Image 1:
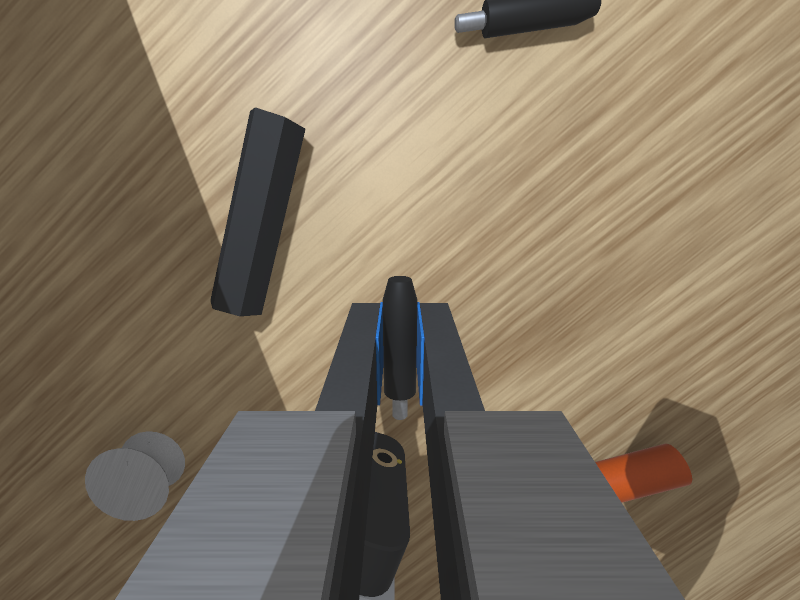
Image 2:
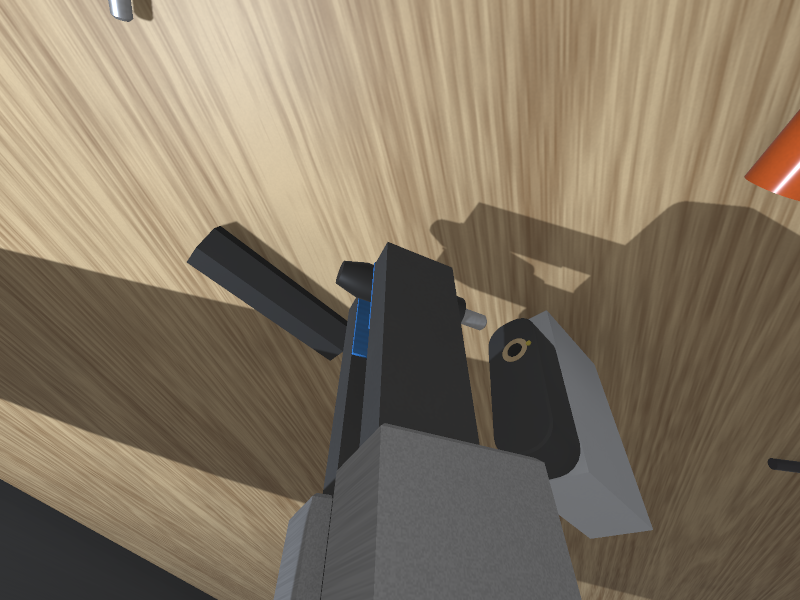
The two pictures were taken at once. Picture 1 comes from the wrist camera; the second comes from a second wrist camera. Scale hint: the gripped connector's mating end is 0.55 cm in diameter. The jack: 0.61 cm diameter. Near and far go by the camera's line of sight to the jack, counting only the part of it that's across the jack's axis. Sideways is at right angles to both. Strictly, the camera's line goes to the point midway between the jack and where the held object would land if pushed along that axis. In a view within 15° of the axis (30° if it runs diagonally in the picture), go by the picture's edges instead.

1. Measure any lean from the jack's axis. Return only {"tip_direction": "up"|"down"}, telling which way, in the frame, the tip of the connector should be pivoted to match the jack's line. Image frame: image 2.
{"tip_direction": "down"}

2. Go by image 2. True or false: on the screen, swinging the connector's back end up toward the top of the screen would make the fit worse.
False
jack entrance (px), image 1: [384, 457]
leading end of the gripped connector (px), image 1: [399, 416]
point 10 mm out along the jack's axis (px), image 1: [393, 434]
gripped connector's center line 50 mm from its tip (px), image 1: [399, 285]
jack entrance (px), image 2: [514, 349]
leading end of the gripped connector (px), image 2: [483, 323]
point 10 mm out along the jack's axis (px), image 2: [498, 333]
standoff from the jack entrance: 18.4 mm
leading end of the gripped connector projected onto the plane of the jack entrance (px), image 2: [514, 353]
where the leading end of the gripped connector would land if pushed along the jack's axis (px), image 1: [383, 460]

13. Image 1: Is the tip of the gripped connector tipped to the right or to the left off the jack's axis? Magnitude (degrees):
right, 17°

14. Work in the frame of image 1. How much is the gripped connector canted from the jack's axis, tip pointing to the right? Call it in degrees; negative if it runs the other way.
17

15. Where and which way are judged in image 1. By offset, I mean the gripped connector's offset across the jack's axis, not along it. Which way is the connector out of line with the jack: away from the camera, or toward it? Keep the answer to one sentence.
It is out of line toward the camera.

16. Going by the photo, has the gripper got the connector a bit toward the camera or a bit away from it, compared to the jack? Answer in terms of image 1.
A bit toward the camera, 1.7 mm.
